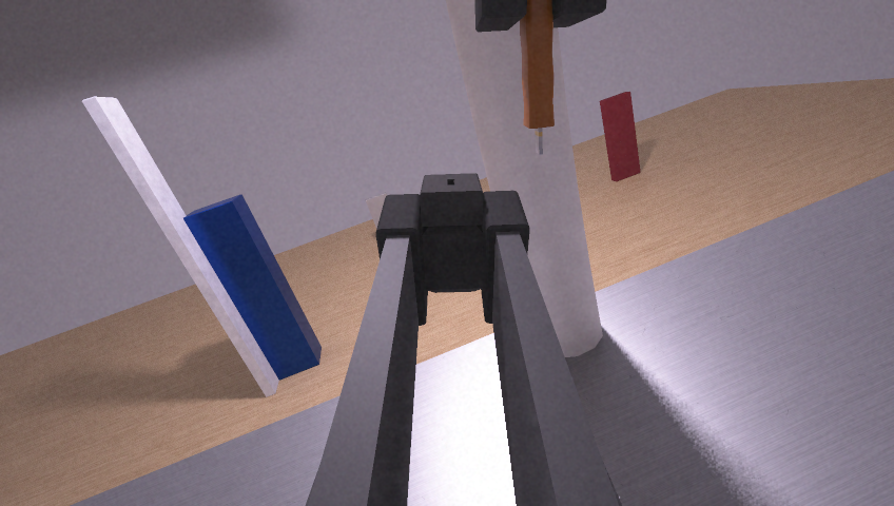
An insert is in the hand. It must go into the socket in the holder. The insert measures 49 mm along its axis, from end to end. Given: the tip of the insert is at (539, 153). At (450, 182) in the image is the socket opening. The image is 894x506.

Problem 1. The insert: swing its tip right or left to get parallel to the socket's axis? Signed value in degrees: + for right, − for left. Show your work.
Tip at (539, 153)
20 mm back along its center line: (536, 56)
If it were straight, that would be at (544, 55)
The difference has a component of 8.2 px left
At about 4.9 px/mm, that's 8.2 / 4.9 = 1.7 mm
Its rear end leans asin(1.7 / 20) = 5° that way, so its tip points right
Answer: -5

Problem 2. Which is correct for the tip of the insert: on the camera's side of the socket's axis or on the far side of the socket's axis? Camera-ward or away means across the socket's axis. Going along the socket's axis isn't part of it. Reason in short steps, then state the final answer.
Tip at (539, 153), socket at (450, 182)
Gap along the axis ≈ 4.1 mm
Pushed straight in, it lands at (538, 171)
Its miss has a component of 10.2 px away from the camera
Scale that way ≈ 1.08 px/mm
Offset = 10.2 / 1.08 = 9.4 mm
Answer: Far side

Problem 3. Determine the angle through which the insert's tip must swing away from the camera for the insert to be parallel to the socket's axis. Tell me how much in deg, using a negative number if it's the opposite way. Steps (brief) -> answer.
If it were straight, the insert would be seen about 79° from end-on
It's seen about 80° from end-on
Its rear end leans 80 - 79 = 1° away from the camera, so its tip points towards the camera
Answer: 1
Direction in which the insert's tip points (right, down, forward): [0.12, 0.92, 0.38]
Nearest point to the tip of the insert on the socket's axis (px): (450, 163)
